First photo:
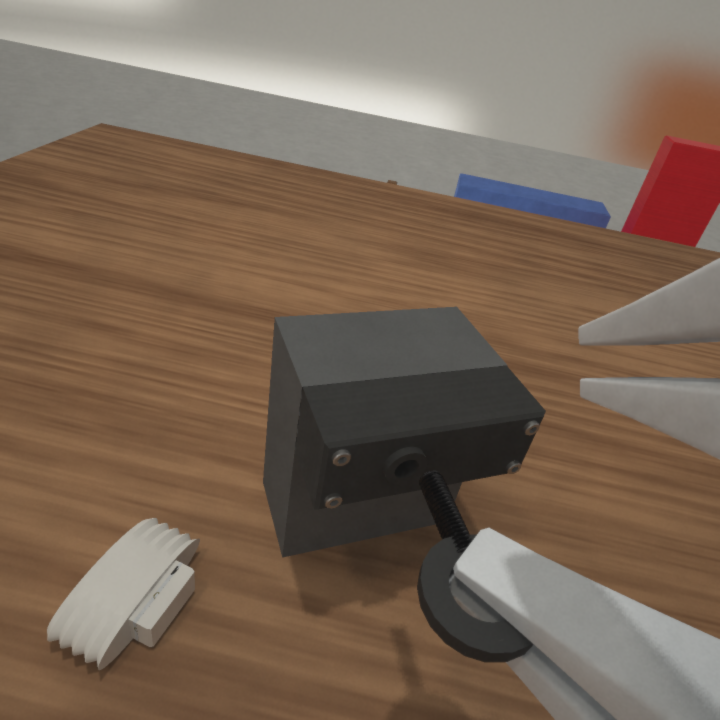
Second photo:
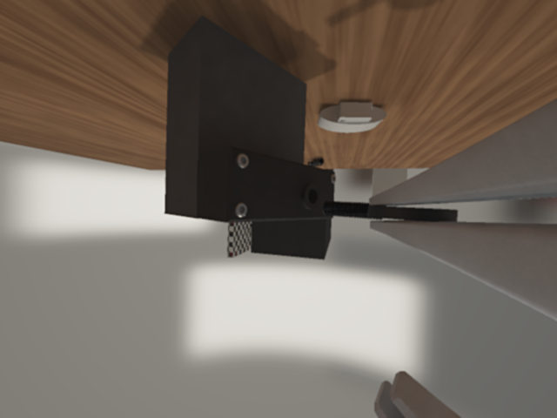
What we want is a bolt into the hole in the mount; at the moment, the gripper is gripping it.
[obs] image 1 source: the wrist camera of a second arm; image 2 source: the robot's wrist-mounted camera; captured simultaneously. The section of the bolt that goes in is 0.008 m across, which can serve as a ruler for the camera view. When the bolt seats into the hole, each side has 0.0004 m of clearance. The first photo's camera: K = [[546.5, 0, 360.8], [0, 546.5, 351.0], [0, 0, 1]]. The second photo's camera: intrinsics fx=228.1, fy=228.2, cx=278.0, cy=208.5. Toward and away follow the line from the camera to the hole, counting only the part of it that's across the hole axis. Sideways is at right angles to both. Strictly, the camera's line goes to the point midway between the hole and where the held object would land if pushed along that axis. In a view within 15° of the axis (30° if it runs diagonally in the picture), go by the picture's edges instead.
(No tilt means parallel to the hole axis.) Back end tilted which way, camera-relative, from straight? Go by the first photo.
Toward the camera.

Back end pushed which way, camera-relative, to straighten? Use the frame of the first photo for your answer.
Away from the camera.

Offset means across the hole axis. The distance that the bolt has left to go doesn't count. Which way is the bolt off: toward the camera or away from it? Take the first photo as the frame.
Toward the camera, 4.5 mm.

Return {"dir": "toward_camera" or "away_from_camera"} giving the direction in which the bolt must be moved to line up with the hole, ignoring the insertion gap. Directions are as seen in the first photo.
{"dir": "away_from_camera"}
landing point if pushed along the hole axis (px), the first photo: [416, 454]
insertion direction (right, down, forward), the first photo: [-0.33, -0.59, 0.74]
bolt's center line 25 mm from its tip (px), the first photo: [460, 547]
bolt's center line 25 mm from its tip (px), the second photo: [375, 211]
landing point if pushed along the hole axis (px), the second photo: [310, 207]

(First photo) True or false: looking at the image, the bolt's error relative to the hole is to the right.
True
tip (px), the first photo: [430, 478]
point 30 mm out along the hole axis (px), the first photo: [447, 546]

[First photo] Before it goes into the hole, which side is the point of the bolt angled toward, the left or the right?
It's angled toward the right.

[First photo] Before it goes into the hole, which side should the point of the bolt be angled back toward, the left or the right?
It should be angled back toward the left.
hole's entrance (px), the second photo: [313, 196]
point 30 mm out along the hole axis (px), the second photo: [364, 196]
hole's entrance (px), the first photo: [406, 469]
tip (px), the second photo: [326, 208]

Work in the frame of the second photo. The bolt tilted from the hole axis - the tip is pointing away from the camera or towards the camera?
towards

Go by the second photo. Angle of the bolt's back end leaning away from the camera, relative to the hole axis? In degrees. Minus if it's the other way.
6
